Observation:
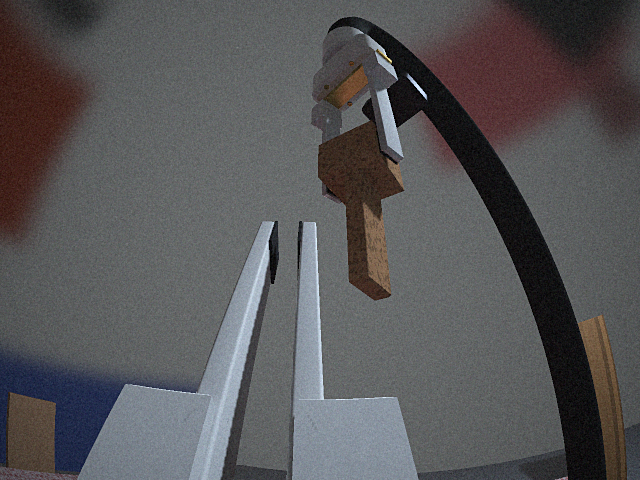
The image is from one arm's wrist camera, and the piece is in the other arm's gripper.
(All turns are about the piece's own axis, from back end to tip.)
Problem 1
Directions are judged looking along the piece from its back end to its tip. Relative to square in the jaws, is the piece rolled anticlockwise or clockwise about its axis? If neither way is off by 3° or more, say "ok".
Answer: anticlockwise
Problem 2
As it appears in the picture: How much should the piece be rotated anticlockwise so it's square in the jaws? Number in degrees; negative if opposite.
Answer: 16
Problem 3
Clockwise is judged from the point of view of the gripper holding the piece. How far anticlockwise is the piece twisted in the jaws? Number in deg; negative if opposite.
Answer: 16
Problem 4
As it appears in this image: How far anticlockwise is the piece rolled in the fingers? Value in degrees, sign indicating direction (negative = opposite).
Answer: -16
